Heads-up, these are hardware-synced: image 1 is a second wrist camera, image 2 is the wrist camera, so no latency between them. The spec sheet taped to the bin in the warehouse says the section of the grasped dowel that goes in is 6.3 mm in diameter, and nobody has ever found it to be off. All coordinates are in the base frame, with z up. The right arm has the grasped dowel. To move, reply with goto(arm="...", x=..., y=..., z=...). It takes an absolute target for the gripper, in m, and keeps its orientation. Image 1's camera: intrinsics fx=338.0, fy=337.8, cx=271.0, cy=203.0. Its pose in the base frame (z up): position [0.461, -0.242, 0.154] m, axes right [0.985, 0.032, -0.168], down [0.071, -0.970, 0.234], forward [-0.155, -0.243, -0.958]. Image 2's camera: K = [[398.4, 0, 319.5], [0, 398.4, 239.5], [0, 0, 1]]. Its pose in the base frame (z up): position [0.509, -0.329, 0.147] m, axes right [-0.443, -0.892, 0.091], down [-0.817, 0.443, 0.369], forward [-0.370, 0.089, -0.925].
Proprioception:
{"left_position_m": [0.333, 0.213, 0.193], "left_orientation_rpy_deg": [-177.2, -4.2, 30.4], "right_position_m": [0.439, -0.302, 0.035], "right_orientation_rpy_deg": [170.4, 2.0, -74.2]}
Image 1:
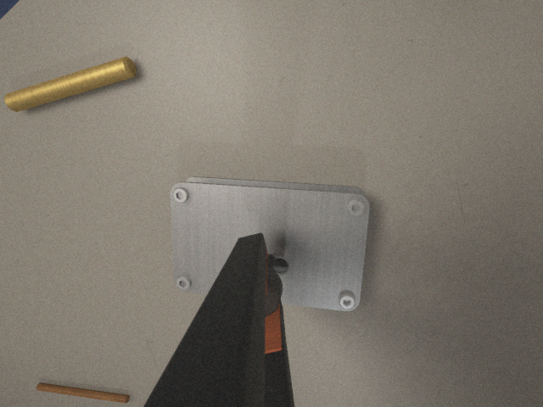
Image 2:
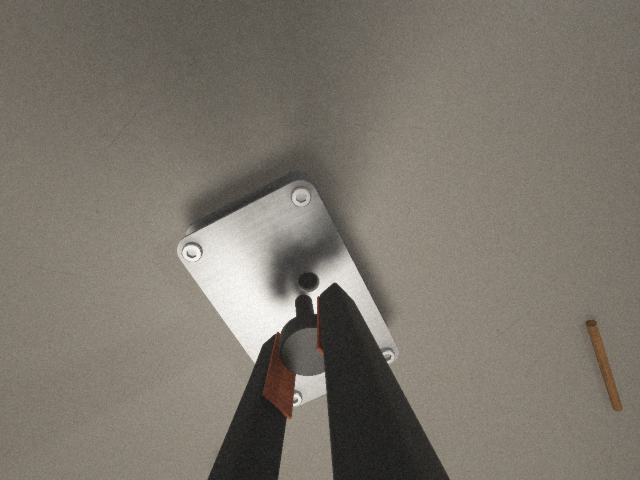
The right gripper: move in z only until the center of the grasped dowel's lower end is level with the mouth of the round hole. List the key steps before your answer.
Now at [0.439, -0.302, 0.035]
Move by [0.000, 0.000, -0.004]
x: 0.439 + 0.000 = 0.439
y: -0.302 + 0.000 = -0.302
z: 0.035 - 0.004 = 0.031
=> goto(arm="right", x=0.439, y=-0.302, z=0.031)
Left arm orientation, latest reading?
[-177.2, -4.2, 30.4]
